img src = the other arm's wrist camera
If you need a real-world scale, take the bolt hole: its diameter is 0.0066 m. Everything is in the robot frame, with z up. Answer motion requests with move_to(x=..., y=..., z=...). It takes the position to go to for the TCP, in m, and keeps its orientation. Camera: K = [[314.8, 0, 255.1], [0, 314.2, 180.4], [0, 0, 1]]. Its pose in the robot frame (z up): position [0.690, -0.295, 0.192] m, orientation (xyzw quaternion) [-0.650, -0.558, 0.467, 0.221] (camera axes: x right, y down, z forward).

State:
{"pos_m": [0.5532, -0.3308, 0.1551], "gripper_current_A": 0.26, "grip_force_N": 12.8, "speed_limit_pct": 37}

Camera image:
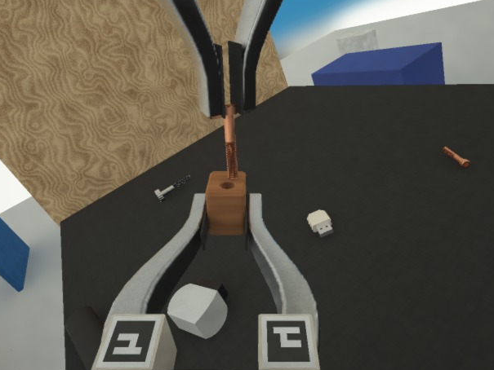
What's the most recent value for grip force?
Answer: 12.8 N

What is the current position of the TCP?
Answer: [0.5532, -0.3308, 0.1551]
